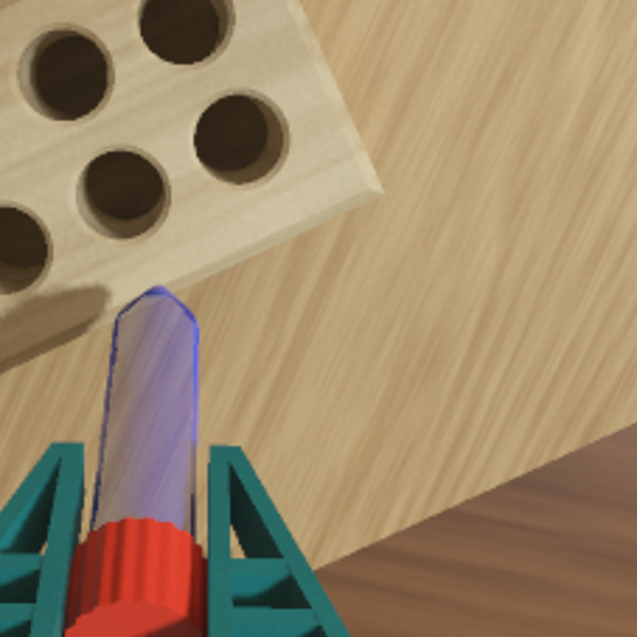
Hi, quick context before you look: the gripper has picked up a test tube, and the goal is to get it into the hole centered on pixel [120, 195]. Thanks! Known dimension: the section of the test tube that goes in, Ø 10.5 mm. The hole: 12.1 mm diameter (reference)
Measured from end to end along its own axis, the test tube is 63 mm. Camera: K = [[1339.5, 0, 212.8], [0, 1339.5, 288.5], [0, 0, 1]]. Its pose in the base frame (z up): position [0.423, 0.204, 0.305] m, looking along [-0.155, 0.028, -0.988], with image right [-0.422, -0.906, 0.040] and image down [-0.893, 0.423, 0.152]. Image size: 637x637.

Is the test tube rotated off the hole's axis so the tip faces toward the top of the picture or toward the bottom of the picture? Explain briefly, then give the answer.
Tip at [158, 293]
50 mm back along its center line: [141, 556]
If it were straight, that would be at [158, 378]
The difference has a component of 187.7 px toward the bottom of the picture
At about 10.37 px/mm, that's 187.7 / 10.37 = 18.1 mm
Its rear end leans asin(18.1 / 50) = 21° that way, so its tip points toward the top of the picture
Answer: Up
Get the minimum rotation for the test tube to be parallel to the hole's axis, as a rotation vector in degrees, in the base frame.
[11, 18, 0]
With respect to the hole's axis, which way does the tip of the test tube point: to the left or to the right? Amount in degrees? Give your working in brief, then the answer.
Tip at [158, 293]
50 mm back along its center line: [141, 556]
If it were straight, that would be at [158, 378]
The difference has a component of 19.0 px to the left
At about 10.72 px/mm, that's 19.0 / 10.72 = 1.8 mm
Its rear end leans asin(1.8 / 50) = 2° that way, so its tip points to the right
Answer: Right, 2 degrees
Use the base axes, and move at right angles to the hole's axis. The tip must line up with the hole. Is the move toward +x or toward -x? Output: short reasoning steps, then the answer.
Move to the right ≈ -5.1 mm, along [-0.42, -0.91, 0.00]
Move toward the bottom of the picture ≈ -11.6 mm, along [-0.91, 0.42, 0.00]
x: -5.1 × -0.42 + -11.6 × -0.91 = 12.7 mm
Answer: +x
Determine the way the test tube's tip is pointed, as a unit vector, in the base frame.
[0.31, -0.18, -0.93]
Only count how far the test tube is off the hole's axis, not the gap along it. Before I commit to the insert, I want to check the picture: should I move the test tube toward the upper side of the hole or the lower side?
Move it toward the upper side in the picture.
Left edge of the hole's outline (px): [75, 195]
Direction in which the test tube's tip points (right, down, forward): [0.00, -0.50, 0.87]
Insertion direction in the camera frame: [-0.04, -0.15, 0.99]
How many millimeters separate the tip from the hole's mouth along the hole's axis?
Unclear from nearly end-on: probably 3 to 23 mm. A side view would settle it.
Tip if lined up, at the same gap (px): [117, 202]
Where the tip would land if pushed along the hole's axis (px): [158, 281]
